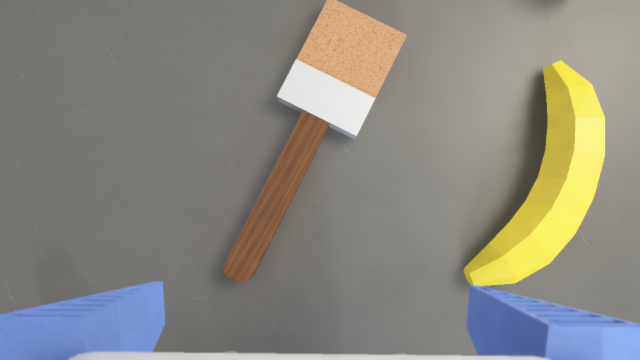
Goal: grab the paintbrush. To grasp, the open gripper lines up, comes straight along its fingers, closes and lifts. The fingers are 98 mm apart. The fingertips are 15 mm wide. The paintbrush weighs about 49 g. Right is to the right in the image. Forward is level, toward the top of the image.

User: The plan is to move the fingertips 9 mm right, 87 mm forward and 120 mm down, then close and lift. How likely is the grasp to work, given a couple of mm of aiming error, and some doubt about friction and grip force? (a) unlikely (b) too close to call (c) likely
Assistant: a

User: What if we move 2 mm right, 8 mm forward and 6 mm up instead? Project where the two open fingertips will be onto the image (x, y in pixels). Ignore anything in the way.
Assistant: (165, 280) and (481, 284)
